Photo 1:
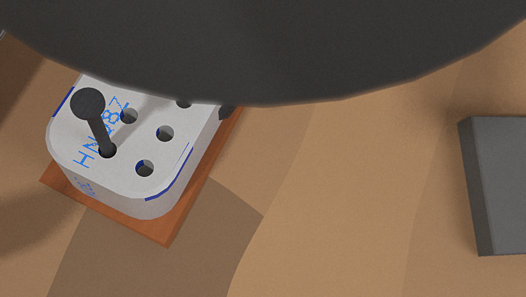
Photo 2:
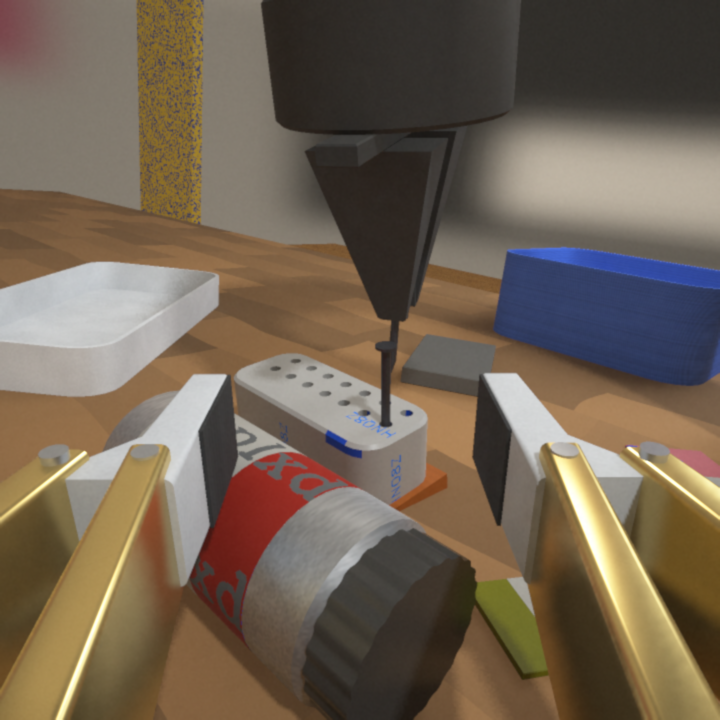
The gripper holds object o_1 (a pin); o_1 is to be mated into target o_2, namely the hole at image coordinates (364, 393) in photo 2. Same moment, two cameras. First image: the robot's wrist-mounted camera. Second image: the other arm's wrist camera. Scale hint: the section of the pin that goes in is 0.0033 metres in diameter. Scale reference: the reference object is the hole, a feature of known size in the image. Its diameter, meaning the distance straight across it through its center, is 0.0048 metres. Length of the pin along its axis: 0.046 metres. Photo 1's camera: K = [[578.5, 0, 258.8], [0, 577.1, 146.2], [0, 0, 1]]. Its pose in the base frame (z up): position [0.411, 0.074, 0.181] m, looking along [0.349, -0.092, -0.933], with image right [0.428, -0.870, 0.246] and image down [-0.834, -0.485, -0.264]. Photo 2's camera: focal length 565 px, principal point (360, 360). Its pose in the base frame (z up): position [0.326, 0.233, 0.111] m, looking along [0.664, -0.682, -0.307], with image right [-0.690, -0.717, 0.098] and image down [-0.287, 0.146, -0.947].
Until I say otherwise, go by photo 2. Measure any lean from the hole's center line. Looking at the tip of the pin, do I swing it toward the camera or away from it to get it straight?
Away
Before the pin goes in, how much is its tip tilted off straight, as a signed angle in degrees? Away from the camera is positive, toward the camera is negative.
-12°
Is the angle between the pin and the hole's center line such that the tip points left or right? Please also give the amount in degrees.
left, 5°
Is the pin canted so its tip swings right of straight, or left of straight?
Left
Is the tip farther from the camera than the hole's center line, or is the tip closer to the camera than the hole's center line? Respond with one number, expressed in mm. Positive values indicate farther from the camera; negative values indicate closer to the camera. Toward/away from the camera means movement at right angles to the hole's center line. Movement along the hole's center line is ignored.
6.5
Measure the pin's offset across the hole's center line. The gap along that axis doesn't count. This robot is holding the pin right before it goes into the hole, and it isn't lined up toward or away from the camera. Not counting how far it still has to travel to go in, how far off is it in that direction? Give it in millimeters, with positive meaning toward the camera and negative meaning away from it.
-6.5 mm
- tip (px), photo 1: (219, 119)
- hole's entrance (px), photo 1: (184, 100)
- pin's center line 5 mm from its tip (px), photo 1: (224, 112)
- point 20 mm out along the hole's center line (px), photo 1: (183, 66)
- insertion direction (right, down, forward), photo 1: [-0.10, 0.34, 0.94]
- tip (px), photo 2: (391, 372)
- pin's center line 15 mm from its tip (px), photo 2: (394, 335)
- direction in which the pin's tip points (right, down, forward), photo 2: [-0.07, 0.97, 0.21]
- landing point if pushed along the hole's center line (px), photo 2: (391, 385)
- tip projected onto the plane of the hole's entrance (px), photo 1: (218, 127)
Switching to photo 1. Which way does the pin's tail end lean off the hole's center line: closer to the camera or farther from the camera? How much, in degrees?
0°
